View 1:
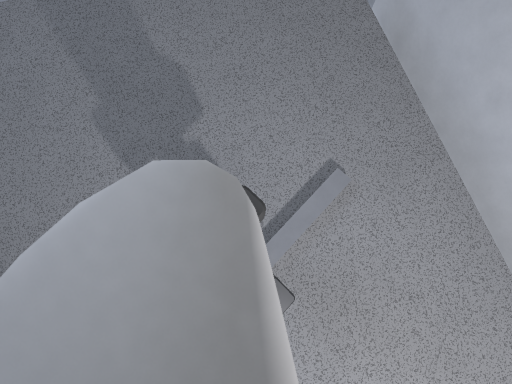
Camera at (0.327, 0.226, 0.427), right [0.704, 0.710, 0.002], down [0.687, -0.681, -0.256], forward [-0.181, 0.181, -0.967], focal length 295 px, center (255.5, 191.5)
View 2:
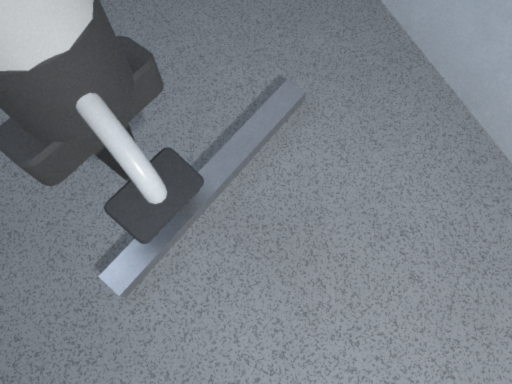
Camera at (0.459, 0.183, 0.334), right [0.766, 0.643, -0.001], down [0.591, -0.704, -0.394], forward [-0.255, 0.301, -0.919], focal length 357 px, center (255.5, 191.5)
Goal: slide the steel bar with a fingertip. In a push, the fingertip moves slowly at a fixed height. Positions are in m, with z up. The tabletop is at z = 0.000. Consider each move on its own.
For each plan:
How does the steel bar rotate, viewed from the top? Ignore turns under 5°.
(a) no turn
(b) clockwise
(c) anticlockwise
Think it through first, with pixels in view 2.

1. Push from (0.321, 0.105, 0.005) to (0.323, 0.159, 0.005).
Center of mass: (214, 177)
Path: (79, 309) to (127, 263)
The line of the push goes through the center of mass.
That leaves almost no lever to turn it.
Answer: a

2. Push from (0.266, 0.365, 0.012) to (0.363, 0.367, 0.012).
Center of mass: (214, 177)
Path: (229, 90) to (298, 136)
Looking along the push, its line passes 0.090 m left of the center of mass.
Pushing on the left turns it clockwise.
Answer: b
